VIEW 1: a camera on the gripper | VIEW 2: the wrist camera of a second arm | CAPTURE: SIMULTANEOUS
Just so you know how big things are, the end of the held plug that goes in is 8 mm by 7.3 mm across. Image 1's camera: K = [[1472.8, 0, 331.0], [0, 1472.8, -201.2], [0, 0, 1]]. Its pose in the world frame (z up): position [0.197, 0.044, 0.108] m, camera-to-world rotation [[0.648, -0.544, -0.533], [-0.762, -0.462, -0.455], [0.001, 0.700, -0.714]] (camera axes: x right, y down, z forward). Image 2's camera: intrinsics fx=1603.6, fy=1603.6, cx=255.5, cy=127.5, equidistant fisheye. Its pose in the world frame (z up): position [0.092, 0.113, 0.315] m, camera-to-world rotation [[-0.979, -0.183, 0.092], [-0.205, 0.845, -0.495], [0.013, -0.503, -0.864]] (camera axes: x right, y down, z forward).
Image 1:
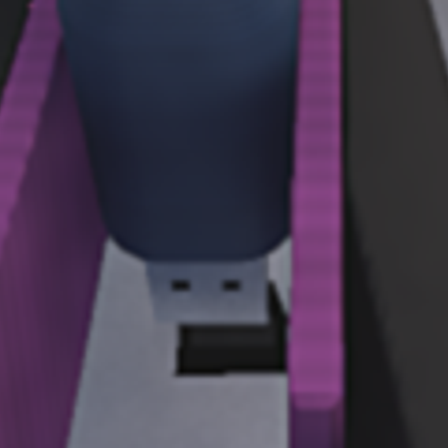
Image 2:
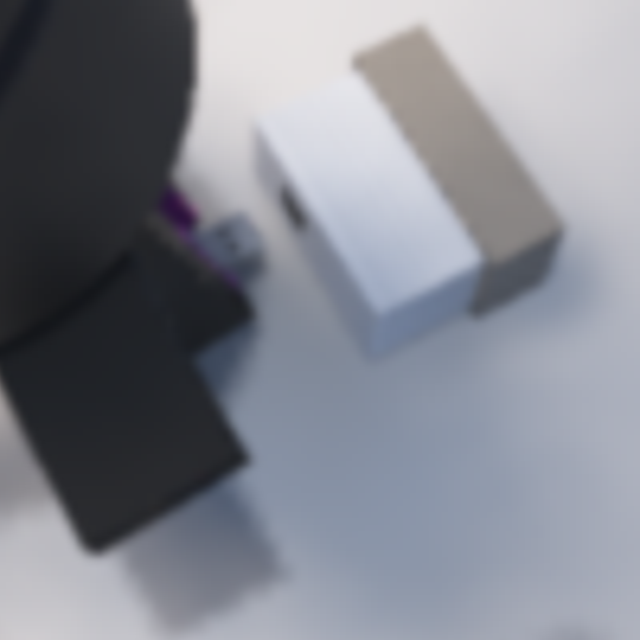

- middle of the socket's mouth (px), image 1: (233,326)
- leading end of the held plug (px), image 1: (213,276)
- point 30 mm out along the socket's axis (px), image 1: (210,106)
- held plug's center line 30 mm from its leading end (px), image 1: (185,29)
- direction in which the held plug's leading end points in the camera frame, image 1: [0.00, 0.71, 0.70]
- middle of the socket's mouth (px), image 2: (293,211)
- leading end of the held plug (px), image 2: (255,235)
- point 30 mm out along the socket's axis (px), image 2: (147,282)
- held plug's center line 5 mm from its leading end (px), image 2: (231,247)
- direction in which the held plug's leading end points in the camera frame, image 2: [0.88, -0.41, 0.25]
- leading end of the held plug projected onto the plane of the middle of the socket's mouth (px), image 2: (296,215)
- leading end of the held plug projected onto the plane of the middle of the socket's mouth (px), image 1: (219,329)
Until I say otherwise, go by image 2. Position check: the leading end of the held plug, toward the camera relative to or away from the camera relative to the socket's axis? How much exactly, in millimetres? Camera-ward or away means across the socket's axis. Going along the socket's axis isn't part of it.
toward, 0.6 mm
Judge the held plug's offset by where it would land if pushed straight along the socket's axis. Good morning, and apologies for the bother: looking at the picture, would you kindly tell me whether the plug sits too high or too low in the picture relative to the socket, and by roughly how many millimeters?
Too low, by 0.8 mm
